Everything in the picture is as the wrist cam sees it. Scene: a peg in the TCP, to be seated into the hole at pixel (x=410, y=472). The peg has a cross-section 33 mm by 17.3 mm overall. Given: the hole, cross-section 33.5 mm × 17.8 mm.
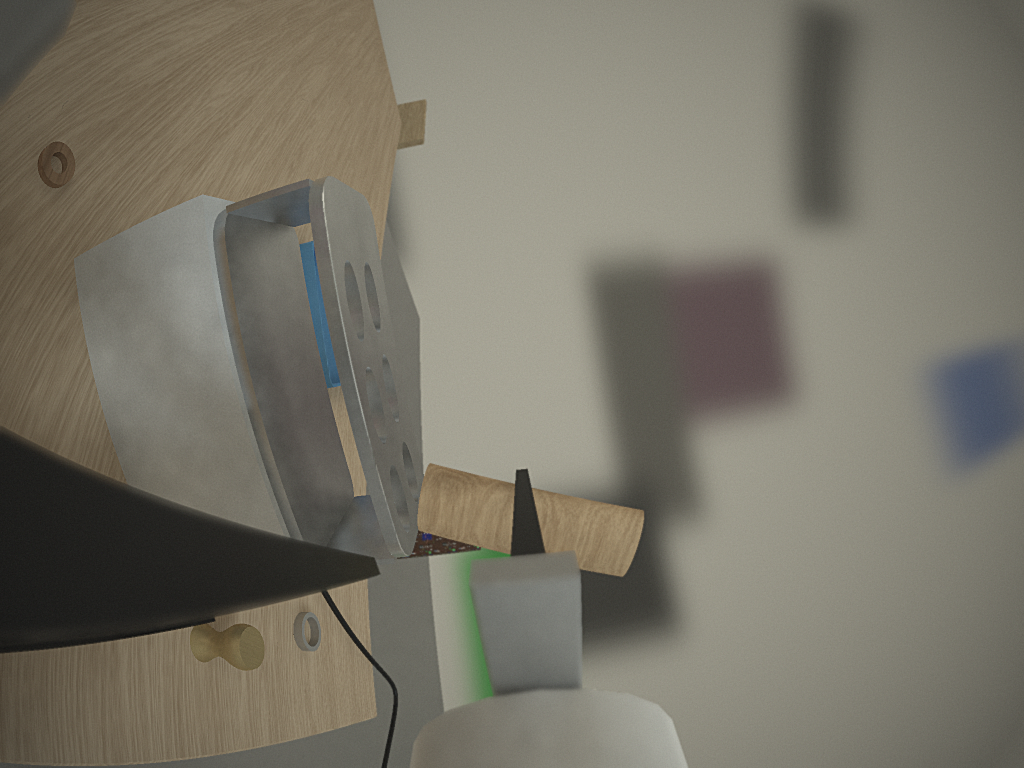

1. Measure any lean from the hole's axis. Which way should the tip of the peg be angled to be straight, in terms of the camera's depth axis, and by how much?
Toward the camera, 1.9°
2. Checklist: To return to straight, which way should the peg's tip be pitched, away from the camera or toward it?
The tip should be pitched 1.9° toward the camera.
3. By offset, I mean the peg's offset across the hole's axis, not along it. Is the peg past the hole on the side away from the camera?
No
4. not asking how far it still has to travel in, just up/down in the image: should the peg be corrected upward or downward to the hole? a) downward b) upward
b
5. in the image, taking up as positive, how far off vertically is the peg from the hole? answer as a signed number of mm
-12 mm
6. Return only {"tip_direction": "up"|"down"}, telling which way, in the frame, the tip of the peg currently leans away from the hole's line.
{"tip_direction": "up"}
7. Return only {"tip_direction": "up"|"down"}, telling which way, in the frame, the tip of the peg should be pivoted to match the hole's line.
{"tip_direction": "down"}
